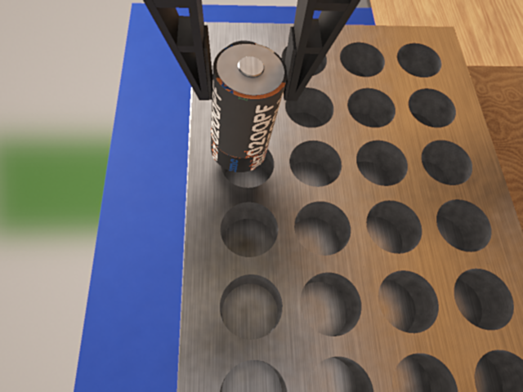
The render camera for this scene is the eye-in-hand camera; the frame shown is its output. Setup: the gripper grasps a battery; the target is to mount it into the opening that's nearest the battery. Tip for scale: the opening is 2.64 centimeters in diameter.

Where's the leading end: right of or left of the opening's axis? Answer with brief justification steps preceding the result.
Leading end at (238, 148), opening at (247, 163)
Gap along the axis ≈ 11.2 mm
Pushed straight in, it lands at (238, 160)
Its miss has a component of 9.0 px left
Scale that way ≈ 2.03 px/mm
Offset = 9.0 / 2.03 = 4.4 mm
Answer: Left

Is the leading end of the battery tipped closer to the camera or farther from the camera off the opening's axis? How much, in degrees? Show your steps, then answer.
If it were straight, the battery would be seen about 31° from end-on
It's seen about 34° from end-on
Its back end leans 34 - 31 = 3° farther from the camera, so its leading end points closer to the camera
Answer: 3 degrees closer

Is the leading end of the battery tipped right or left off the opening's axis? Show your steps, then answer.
Leading end at (238, 148)
50 mm back along its center line: (250, 68)
If it were straight, that would be at (238, 72)
The difference has a component of 12.7 px right
At about 2.92 px/mm, that's 12.7 / 2.92 = 4.3 mm
Its back end leans asin(4.3 / 50) = 5° that way, so its leading end points left
Answer: Left

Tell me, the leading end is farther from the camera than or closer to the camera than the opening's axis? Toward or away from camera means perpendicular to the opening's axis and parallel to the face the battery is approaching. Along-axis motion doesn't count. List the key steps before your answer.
Leading end at (238, 148), opening at (247, 163)
Gap along the axis ≈ 11.2 mm
Pushed straight in, it lands at (238, 160)
Its miss has a component of 2.9 px farther from the camera
Scale that way ≈ 1.78 px/mm
Offset = 2.9 / 1.78 = 1.6 mm
Answer: Farther
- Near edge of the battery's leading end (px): (238, 172)
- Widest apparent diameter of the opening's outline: 53 px
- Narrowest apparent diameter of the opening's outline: 47 px
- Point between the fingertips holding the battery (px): (248, 89)
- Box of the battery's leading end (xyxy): [210, 125, 266, 172]
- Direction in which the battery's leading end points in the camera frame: [-0.14, 0.44, 0.89]
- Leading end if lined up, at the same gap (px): (248, 151)
